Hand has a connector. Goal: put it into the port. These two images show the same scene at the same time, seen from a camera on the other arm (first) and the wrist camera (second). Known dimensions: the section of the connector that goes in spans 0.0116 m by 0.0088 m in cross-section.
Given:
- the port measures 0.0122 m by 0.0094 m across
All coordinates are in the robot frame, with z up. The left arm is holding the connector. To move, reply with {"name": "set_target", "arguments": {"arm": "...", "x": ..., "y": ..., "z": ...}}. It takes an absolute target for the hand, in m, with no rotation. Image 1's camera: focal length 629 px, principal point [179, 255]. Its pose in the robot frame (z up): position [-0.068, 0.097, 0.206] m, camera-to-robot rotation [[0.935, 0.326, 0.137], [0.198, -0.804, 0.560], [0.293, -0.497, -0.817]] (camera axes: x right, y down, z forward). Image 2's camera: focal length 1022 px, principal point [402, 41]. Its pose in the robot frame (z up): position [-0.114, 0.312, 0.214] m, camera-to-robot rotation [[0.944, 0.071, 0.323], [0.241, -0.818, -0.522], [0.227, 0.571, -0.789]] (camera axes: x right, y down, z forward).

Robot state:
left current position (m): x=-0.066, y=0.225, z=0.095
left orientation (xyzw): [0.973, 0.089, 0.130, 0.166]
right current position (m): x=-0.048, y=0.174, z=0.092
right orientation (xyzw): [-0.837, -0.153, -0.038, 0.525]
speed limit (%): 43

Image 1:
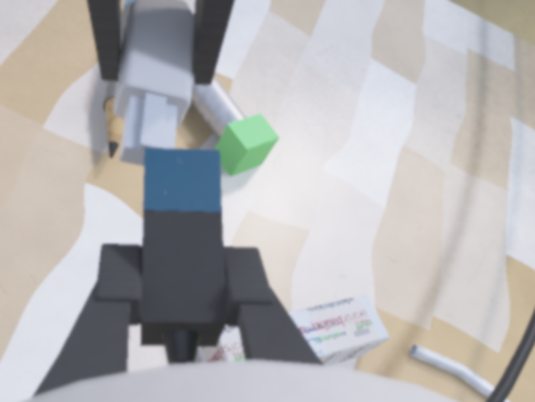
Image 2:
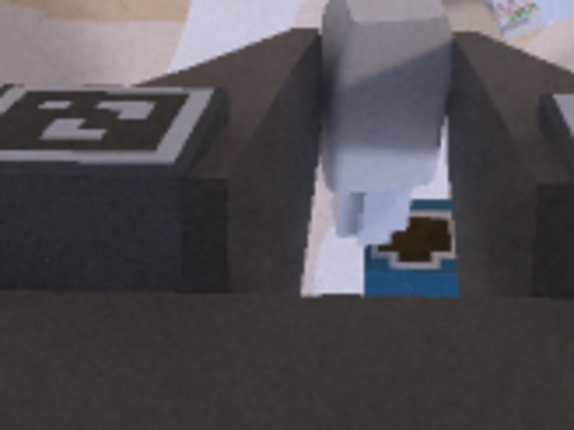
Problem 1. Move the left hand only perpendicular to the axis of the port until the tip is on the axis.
{"name": "set_target", "arguments": {"arm": "left", "x": -0.059, "y": 0.227, "z": 0.098}}
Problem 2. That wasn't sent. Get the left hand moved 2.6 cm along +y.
{"name": "set_target", "arguments": {"arm": "left", "x": -0.066, "y": 0.251, "z": 0.095}}
